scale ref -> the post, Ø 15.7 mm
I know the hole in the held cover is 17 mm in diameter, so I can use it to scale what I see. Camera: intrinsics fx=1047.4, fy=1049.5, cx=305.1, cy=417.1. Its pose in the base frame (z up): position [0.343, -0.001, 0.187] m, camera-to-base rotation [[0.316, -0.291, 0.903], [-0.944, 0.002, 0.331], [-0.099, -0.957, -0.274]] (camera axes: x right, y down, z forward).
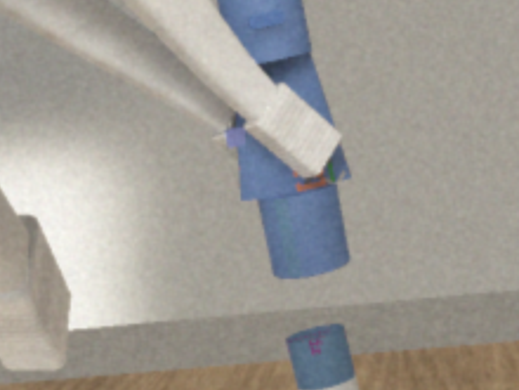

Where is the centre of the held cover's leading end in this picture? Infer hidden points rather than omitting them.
(311, 267)

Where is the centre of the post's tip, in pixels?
(315, 333)

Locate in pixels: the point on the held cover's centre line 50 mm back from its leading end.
(273, 70)

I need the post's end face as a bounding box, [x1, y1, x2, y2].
[285, 324, 344, 342]

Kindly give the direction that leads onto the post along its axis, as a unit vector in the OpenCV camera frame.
[0.23, 0.93, 0.28]

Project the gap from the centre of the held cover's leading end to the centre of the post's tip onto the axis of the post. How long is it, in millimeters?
15.9 mm

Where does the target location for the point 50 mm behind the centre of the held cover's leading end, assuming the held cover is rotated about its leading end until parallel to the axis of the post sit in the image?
(265, 72)

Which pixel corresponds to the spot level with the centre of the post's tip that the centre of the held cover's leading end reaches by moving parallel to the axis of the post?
(325, 325)

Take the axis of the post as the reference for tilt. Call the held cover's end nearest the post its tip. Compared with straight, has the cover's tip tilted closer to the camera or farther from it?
Farther from the camera.

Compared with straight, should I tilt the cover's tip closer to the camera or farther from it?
Closer to the camera.

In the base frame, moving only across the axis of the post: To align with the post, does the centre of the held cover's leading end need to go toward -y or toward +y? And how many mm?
+y, 0.6 mm

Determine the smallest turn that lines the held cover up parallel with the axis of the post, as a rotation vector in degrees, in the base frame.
[-4, 4, -1]

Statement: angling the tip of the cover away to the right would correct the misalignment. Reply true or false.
true

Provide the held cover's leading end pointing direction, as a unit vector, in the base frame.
[0.12, -0.06, -0.99]

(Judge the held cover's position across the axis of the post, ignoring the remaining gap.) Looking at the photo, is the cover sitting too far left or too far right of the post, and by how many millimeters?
Too far right, 3.2 mm

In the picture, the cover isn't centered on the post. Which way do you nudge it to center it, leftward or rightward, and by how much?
Leftward, 3.2 mm

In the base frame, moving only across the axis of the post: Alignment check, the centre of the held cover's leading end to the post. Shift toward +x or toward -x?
-x

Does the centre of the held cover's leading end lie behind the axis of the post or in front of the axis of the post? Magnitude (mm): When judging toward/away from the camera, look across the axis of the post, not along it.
Hard to tell from this view: probably between 0.0 mm and 13.0 mm behind. A closer look or another angle would help.

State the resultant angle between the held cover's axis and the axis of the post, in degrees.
5 degrees
